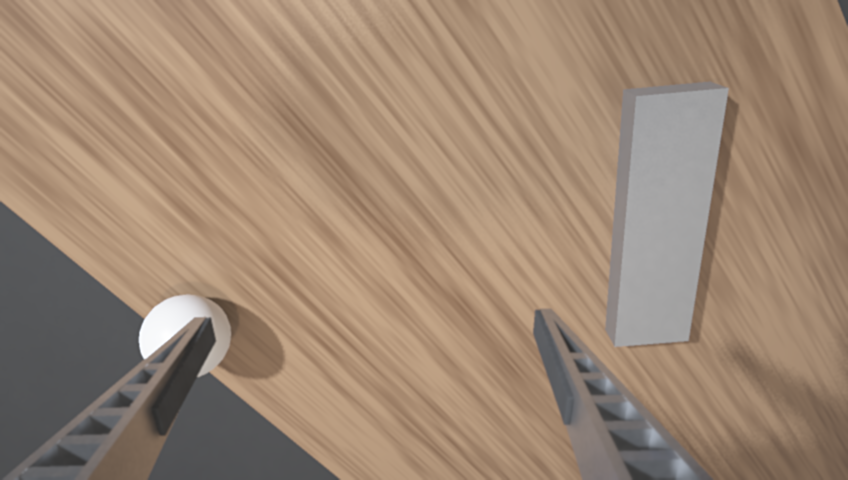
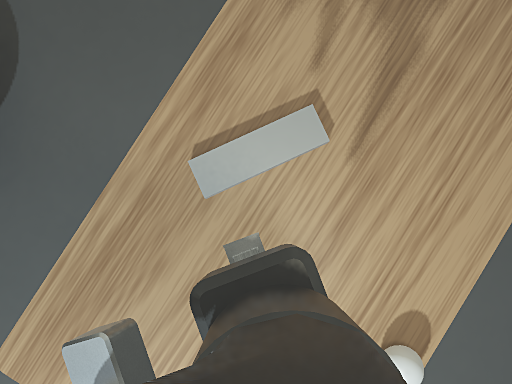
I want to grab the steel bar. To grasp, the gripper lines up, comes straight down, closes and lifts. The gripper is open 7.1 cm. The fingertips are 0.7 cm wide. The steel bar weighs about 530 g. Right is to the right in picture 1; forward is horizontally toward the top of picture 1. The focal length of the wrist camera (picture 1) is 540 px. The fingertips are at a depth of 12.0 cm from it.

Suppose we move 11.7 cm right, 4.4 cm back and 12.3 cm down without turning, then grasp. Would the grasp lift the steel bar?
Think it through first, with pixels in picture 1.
Open fingertips: (570, 248) and (721, 244)
Their height above the table: 1.1 cm
Way in: clear.
The fingers overlap it by 0.4 cm from their tips.
Width at the pads: 3.6 cm
Once gripped, the pads press on it head-on.
Weight: about 530 g
Center of mass: (658, 225), 0.9 cm horizontally from the middle of where it's gripped
The pads can hold that.
Answer: Yes.

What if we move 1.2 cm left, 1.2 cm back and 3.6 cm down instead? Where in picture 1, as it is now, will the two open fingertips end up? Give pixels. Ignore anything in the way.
(221, 292) and (465, 286)

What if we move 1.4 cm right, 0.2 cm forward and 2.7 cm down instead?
(300, 263) and (566, 257)
